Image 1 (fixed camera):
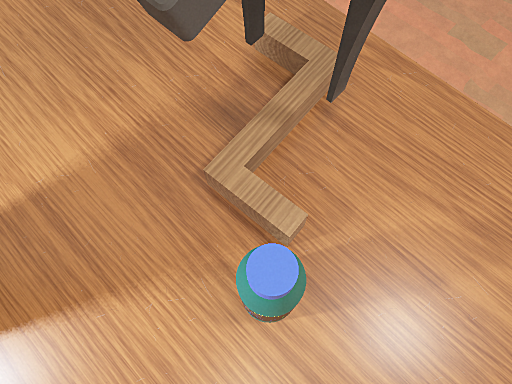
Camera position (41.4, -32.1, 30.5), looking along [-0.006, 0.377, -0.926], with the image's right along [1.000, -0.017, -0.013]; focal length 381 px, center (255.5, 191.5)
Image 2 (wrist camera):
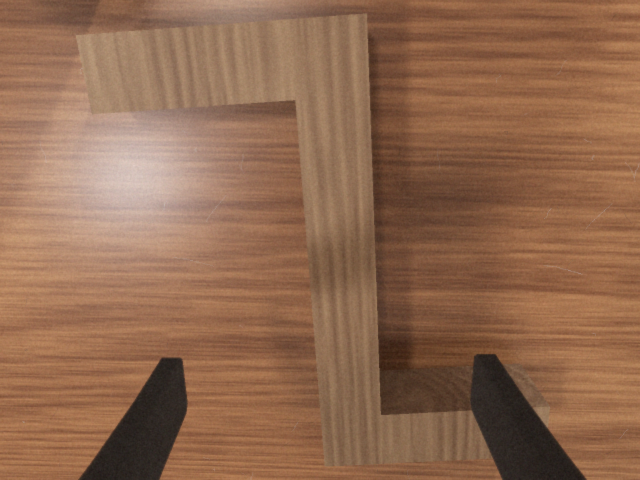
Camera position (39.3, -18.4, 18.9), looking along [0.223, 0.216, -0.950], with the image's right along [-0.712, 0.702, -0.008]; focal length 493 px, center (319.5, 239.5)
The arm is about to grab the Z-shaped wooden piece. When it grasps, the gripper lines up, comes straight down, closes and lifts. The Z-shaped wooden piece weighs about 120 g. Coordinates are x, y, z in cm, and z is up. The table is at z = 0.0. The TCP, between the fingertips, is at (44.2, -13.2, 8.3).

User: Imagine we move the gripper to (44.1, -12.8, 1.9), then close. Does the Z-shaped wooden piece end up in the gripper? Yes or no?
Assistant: Yes
